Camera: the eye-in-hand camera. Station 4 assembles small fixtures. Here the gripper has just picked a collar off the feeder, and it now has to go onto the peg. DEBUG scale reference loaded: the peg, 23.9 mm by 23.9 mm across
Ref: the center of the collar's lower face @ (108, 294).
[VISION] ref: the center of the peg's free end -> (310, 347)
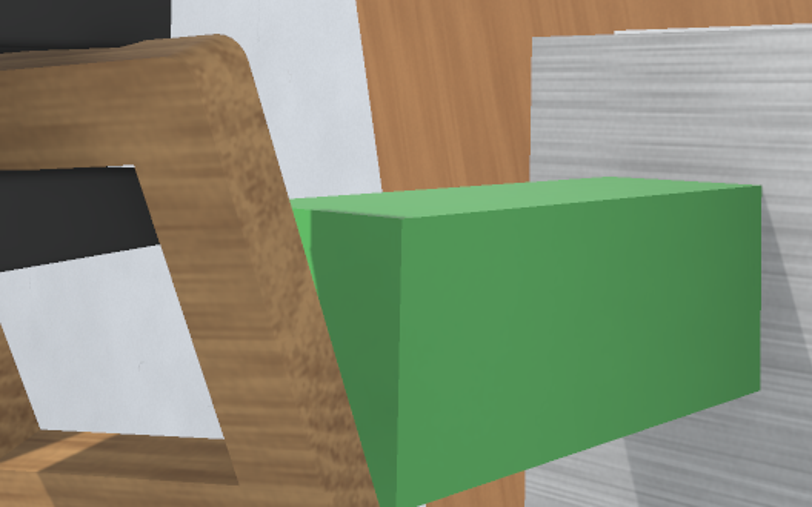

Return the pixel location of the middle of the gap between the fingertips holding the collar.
(98, 109)

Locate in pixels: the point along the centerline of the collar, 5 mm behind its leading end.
(54, 329)

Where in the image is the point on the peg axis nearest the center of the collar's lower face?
(99, 386)

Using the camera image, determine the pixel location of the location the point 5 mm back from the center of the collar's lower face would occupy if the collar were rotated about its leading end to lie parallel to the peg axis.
(38, 303)

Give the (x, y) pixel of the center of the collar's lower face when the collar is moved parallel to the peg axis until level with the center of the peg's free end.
(319, 268)

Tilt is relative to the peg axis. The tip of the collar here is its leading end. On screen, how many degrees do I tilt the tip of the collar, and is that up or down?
24°, down

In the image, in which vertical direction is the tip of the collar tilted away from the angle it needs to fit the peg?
Up

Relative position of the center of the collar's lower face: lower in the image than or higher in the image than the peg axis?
higher

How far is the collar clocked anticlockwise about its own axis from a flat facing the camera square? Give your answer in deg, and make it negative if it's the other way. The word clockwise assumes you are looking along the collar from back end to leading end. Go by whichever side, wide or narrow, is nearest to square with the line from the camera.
-24

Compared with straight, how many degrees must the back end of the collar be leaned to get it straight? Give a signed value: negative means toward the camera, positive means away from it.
+12°

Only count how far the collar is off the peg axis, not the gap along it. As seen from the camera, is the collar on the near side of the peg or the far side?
near

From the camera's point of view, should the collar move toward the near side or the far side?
Toward the far side.
